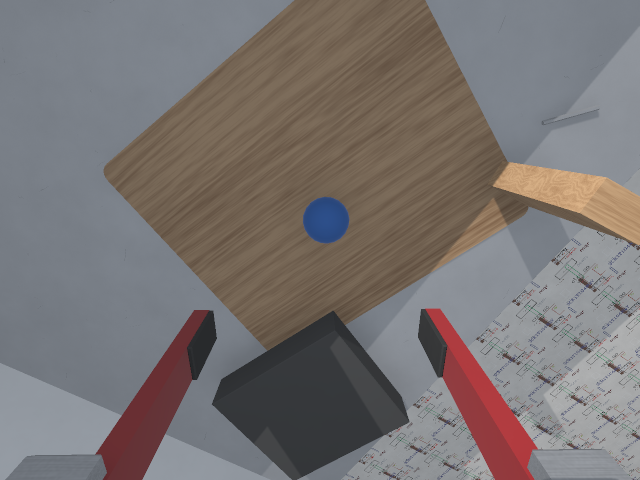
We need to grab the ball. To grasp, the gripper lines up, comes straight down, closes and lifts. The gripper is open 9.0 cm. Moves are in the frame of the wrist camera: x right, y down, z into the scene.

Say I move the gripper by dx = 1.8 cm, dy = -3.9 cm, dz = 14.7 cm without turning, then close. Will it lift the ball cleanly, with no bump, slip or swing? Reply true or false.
false
